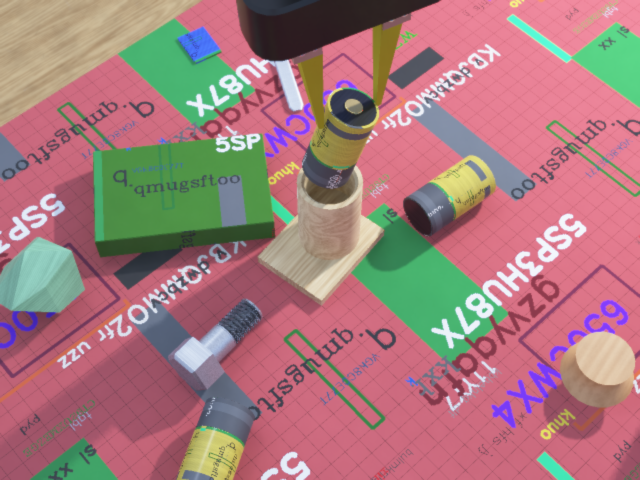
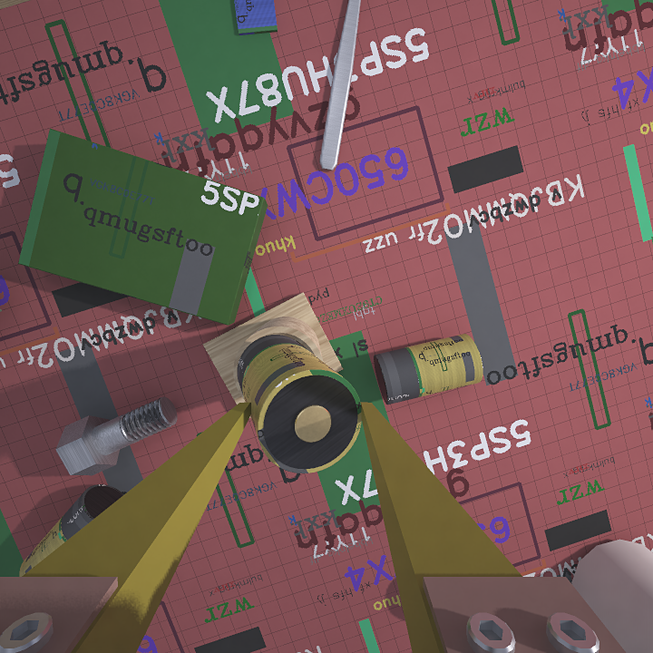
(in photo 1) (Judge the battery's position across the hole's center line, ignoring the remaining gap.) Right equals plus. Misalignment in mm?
-3 mm
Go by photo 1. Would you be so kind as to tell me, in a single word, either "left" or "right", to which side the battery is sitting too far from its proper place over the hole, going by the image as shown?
left
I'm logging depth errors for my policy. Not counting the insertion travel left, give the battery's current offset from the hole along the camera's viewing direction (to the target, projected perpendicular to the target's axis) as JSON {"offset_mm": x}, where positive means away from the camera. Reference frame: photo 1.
{"offset_mm": 2}
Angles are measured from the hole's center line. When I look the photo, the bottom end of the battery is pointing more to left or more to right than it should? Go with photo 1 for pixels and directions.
left
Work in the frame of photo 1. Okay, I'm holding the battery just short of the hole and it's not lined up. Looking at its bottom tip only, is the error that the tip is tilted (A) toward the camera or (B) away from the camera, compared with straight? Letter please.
A
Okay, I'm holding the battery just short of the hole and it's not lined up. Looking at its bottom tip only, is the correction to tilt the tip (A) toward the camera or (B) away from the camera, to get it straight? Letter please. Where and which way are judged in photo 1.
B
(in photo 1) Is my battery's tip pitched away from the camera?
No.
